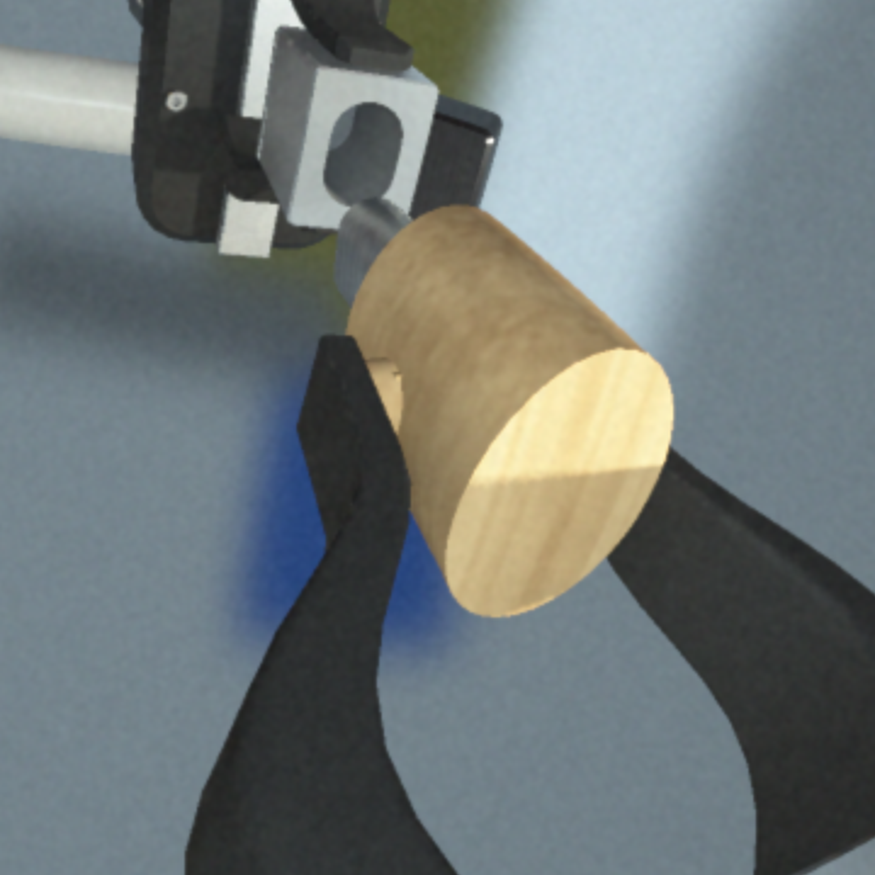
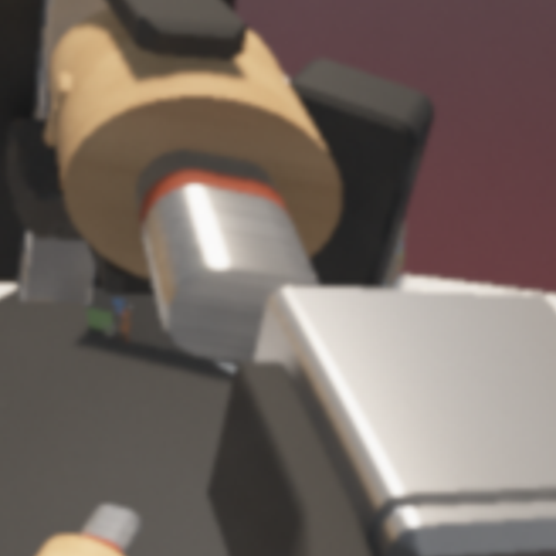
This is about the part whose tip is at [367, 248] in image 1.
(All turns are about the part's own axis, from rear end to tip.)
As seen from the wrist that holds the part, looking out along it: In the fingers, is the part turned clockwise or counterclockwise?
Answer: Counterclockwise
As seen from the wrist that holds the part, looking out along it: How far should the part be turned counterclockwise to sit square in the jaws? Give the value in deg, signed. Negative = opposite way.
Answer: -6
